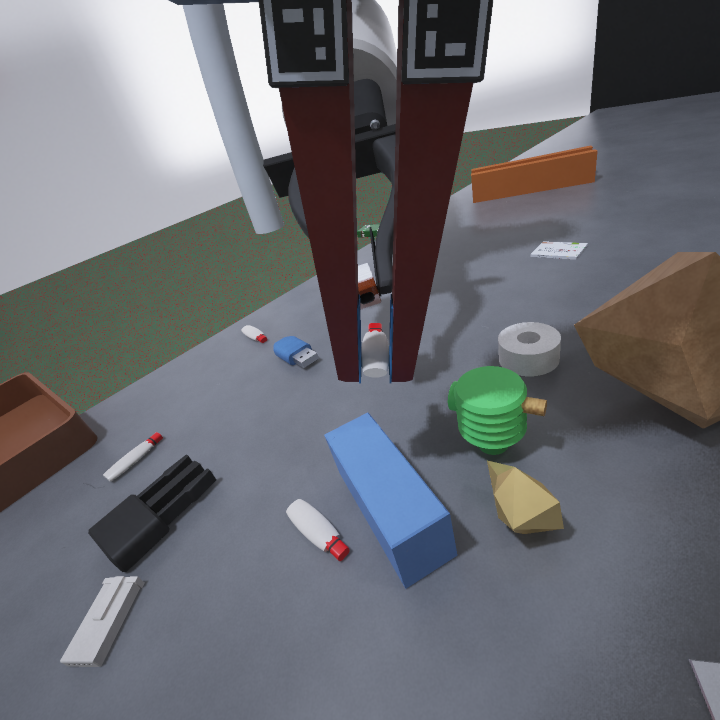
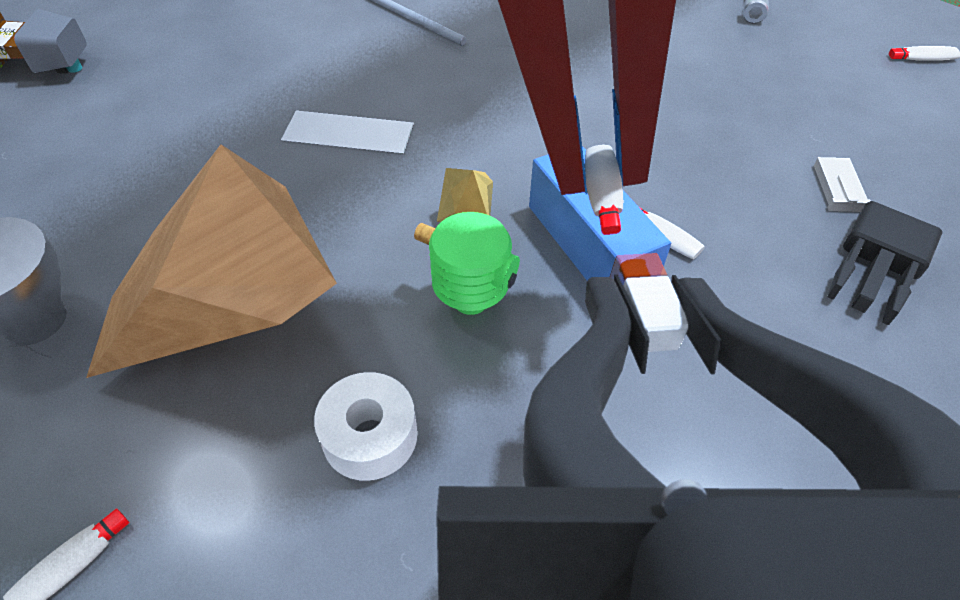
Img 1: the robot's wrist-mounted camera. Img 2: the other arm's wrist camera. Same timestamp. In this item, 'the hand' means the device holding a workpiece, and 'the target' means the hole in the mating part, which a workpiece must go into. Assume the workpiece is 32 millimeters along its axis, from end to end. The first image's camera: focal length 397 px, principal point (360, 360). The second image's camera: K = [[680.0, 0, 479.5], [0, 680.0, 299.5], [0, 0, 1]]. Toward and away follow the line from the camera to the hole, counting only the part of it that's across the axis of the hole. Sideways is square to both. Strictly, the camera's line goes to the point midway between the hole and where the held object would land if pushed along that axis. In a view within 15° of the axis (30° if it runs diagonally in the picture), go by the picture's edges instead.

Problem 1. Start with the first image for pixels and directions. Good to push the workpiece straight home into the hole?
Not yet. Swing the workpiece's rear end 8° to the right and 6° further from the camera, pivoting on its tip. Turn it 17° anticlockwise, as seen from its rear end. Move the workpiece 3.8 mm nearer to the camera. Then push it straight in.
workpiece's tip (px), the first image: (375, 326)
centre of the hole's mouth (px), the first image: (366, 298)
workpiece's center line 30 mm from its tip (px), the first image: (375, 369)
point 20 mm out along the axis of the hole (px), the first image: (374, 322)
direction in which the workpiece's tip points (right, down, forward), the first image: [0.03, -0.54, 0.84]
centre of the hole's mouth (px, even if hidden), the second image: (632, 266)
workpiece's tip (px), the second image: (611, 230)
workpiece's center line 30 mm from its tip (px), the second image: (599, 154)
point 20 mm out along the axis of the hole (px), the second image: (610, 213)
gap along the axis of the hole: 17.4 mm
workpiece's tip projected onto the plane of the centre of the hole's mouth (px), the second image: (629, 276)
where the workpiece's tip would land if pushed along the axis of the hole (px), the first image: (368, 305)
